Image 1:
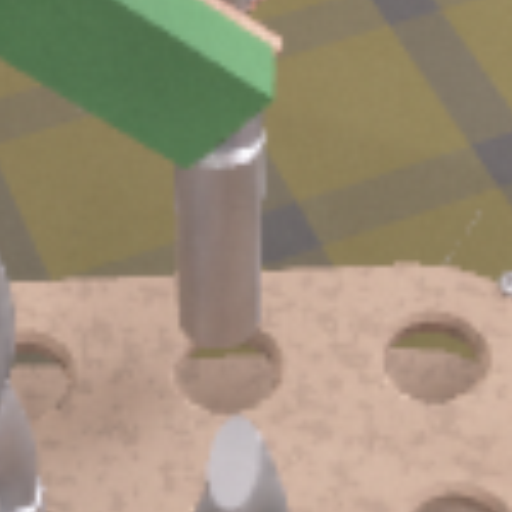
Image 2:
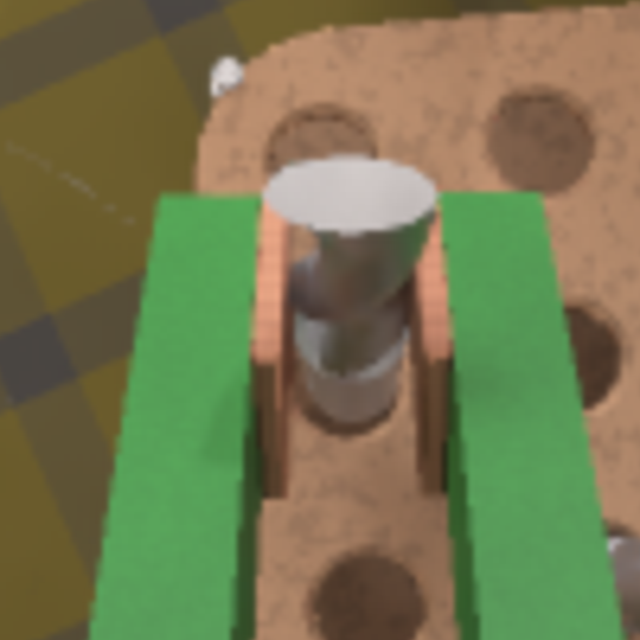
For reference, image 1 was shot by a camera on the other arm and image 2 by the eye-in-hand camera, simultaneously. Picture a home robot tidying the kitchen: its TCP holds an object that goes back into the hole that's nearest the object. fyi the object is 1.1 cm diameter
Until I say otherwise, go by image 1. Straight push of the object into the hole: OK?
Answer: Yes. It's lined up and straight, so guide it straight in.
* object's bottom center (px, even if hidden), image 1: (219, 322)
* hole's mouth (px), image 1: (226, 366)
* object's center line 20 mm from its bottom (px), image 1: (218, 221)
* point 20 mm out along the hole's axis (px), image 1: (222, 274)
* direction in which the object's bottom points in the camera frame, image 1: [-0.03, 0.72, 0.70]
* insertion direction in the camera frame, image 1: [-0.01, 0.70, 0.72]
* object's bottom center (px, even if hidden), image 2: (352, 376)
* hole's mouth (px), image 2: (347, 381)
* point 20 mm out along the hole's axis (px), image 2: (351, 360)
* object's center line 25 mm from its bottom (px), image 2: (352, 342)
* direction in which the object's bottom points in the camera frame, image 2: [0.02, 0.27, 0.96]
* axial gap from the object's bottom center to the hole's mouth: 10 mm
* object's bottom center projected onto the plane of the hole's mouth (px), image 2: (350, 386)
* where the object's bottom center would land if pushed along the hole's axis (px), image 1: (221, 368)
